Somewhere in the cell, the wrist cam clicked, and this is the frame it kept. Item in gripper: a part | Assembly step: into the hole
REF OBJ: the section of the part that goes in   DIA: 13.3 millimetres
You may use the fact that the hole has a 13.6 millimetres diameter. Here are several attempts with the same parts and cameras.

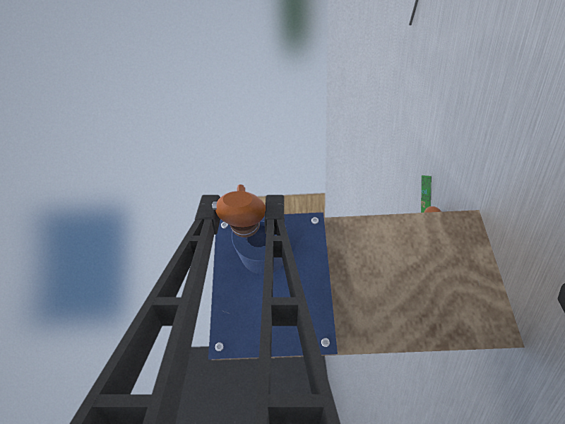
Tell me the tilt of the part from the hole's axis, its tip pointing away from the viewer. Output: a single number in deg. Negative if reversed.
2.0
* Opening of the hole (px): (259, 233)
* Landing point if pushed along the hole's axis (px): (249, 234)
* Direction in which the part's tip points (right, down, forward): [0.01, 0.40, 0.92]

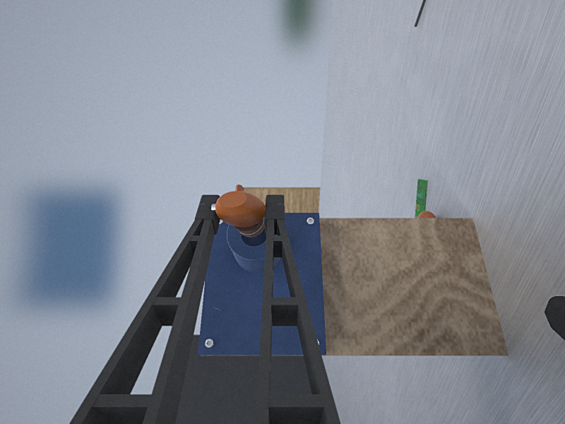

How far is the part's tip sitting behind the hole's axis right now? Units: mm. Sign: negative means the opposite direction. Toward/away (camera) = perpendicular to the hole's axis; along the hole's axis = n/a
-0.1

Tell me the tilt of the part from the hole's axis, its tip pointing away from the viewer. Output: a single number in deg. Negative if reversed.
-3.3
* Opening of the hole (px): (254, 232)
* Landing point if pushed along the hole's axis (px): (254, 233)
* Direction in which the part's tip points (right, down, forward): [0.20, 0.39, 0.90]

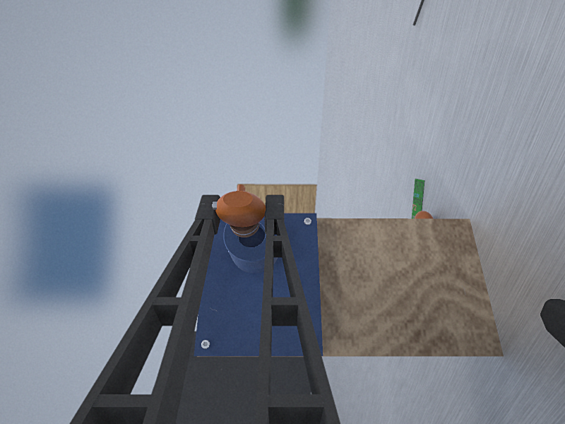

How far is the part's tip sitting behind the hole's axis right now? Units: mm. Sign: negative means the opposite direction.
1.4

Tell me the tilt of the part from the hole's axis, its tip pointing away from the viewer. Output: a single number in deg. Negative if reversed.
-0.9
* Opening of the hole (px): (251, 233)
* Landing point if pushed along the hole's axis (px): (247, 232)
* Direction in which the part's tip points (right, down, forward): [0.00, 0.40, 0.92]

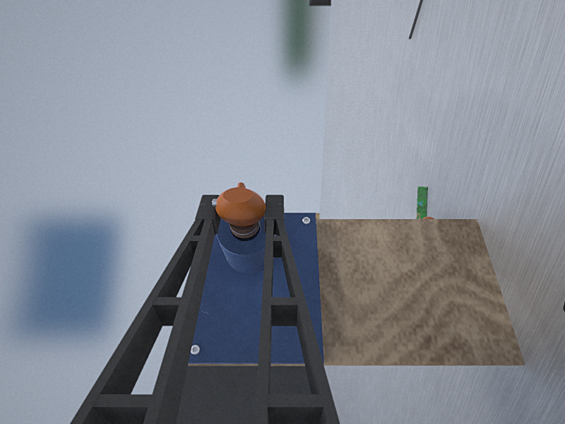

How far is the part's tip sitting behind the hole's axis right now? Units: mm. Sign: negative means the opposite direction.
-0.1

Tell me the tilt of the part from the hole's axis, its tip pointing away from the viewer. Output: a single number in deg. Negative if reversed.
0.0
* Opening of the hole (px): (245, 227)
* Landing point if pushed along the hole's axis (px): (245, 227)
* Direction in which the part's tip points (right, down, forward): [0.00, 0.48, 0.88]

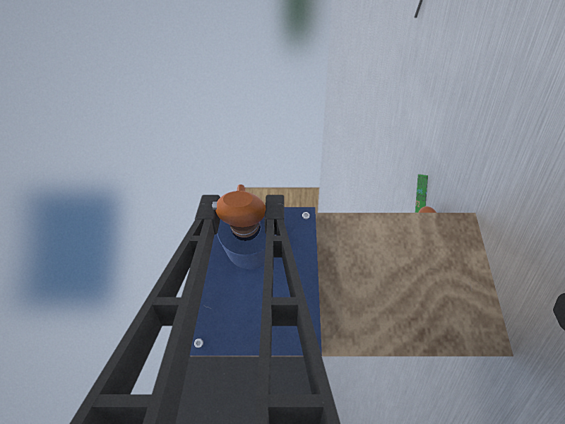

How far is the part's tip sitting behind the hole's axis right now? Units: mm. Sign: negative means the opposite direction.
0.1

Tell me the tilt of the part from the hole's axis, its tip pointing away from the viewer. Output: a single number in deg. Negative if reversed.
0.0
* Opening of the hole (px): (246, 226)
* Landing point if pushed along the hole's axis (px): (246, 226)
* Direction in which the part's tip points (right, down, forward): [0.00, 0.40, 0.92]

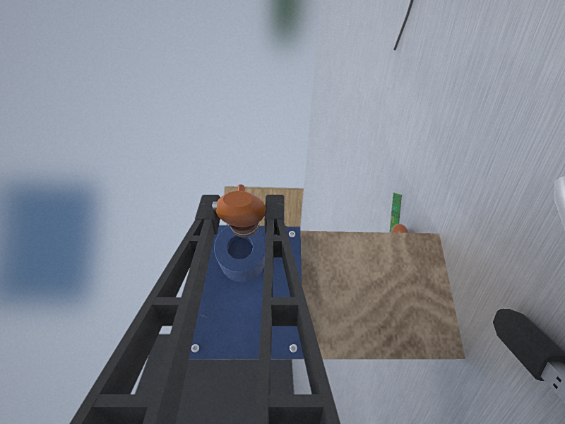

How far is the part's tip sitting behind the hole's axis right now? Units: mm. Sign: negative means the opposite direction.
1.4

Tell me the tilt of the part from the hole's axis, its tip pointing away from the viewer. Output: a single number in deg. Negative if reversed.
-1.0
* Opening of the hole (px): (240, 246)
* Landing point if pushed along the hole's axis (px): (247, 242)
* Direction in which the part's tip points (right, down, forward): [0.00, 0.40, 0.92]

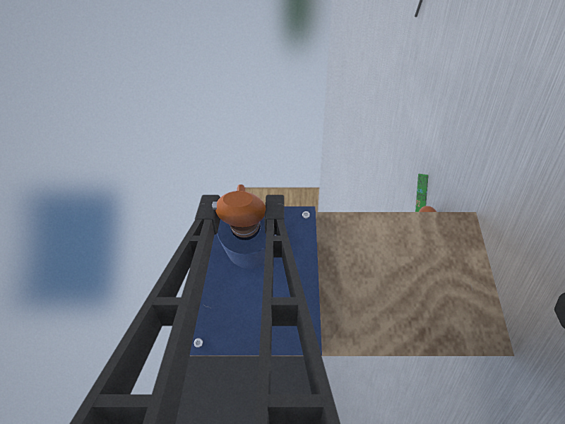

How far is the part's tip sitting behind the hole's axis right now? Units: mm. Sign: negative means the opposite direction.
-0.1

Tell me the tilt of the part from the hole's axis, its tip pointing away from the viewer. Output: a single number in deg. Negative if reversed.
-0.1
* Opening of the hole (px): (245, 226)
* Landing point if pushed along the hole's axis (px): (245, 226)
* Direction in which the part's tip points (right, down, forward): [0.00, 0.40, 0.92]

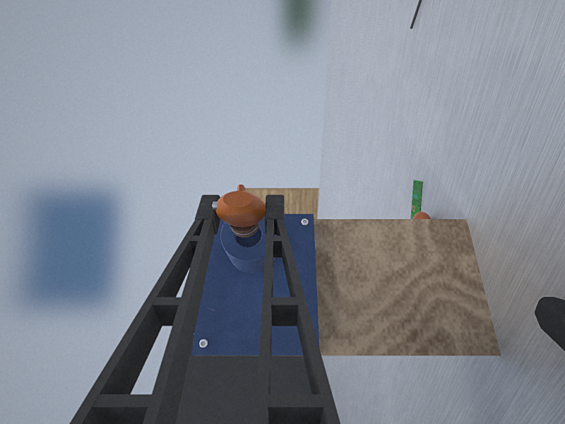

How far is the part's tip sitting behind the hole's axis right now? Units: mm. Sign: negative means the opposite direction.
0.0

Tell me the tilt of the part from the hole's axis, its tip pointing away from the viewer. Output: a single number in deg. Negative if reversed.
0.0
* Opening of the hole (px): (248, 233)
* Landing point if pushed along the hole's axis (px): (248, 233)
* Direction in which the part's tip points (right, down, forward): [0.00, 0.40, 0.92]
